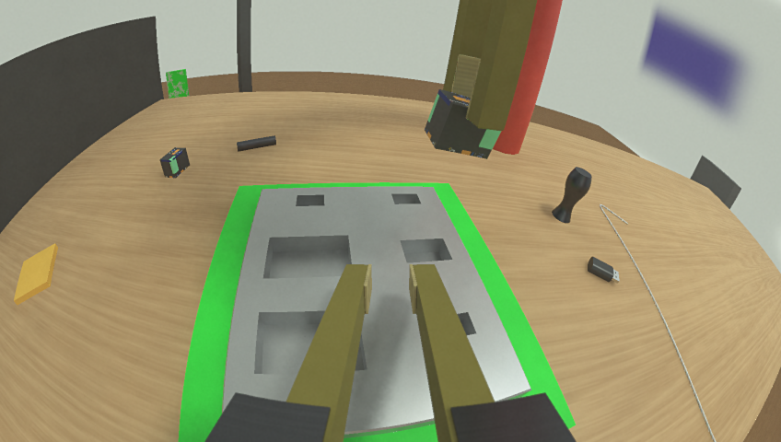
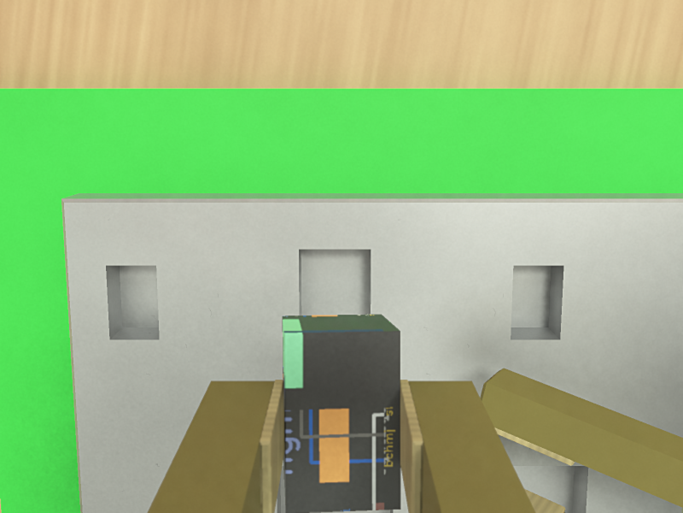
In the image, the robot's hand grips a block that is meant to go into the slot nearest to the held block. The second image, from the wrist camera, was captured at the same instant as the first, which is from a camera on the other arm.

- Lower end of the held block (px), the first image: (455, 144)
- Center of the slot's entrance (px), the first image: (426, 249)
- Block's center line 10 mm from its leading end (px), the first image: (463, 126)
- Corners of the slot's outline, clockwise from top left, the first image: (399, 240), (442, 238), (452, 259), (406, 263)
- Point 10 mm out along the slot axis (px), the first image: (429, 238)
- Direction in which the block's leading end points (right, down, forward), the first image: [-0.26, 0.71, 0.66]
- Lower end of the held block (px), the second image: (332, 391)
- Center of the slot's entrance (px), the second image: (334, 303)
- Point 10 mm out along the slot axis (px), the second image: (334, 311)
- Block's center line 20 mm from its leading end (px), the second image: (341, 418)
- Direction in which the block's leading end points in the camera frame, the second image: [-0.09, -0.05, 1.00]
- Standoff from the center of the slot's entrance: 73.7 mm
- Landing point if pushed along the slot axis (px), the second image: (335, 301)
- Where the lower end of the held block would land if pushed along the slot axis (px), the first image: (426, 250)
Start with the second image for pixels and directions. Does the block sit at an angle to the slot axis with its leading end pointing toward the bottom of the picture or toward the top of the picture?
Down
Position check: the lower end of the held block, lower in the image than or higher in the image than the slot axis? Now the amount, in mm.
Higher, 0.5 mm
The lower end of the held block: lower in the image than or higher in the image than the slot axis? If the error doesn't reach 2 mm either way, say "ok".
ok
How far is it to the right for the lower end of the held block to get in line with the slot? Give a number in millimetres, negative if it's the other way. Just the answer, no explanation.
-0.1
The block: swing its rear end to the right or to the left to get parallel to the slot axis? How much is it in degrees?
Left, 5°
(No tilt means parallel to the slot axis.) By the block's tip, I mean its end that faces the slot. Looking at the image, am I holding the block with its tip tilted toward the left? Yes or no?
Yes
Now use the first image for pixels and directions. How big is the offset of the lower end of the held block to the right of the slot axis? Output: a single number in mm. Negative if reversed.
0.5
